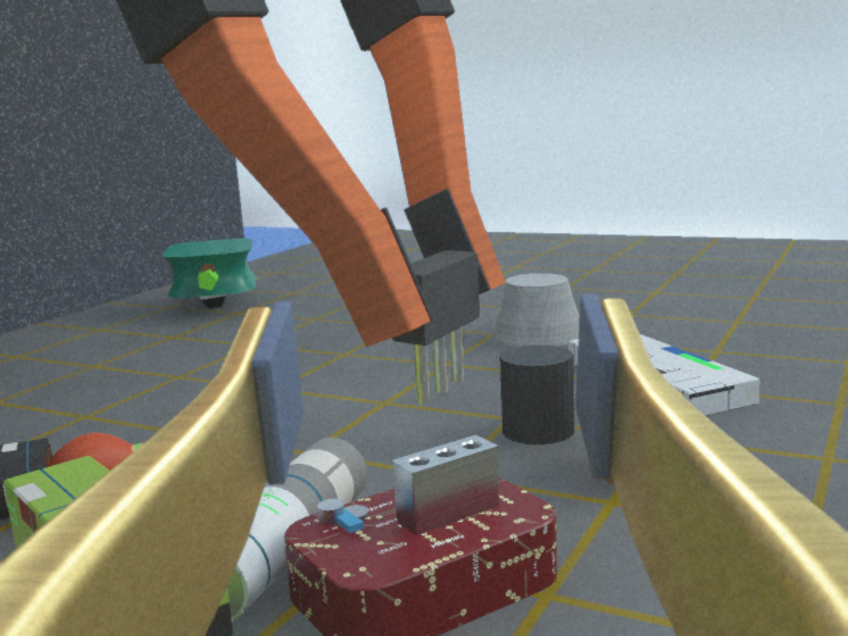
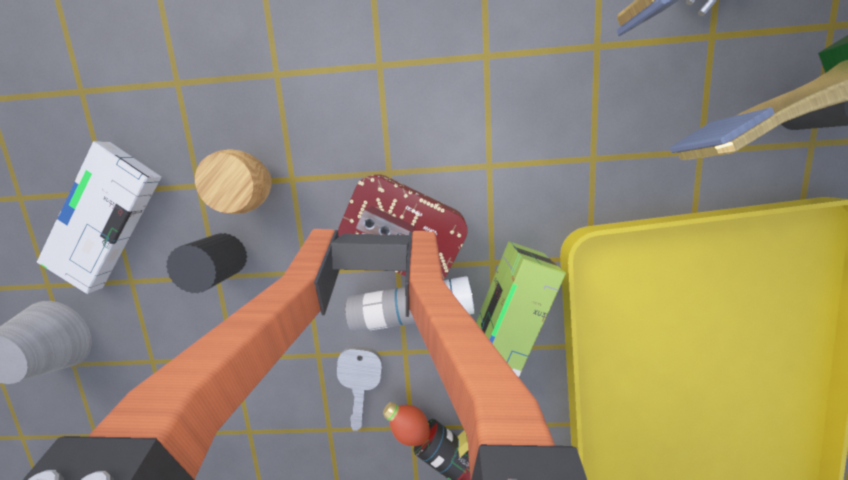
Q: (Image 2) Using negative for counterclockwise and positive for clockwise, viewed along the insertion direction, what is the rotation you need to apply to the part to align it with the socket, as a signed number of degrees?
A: +24°
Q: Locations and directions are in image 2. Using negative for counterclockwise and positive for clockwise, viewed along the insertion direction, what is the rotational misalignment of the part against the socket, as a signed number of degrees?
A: -24°
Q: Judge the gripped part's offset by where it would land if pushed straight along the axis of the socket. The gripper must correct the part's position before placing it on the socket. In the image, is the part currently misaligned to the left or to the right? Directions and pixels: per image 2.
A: To the right
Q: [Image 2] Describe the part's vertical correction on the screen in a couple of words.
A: Move it down
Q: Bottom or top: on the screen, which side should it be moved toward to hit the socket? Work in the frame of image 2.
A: bottom
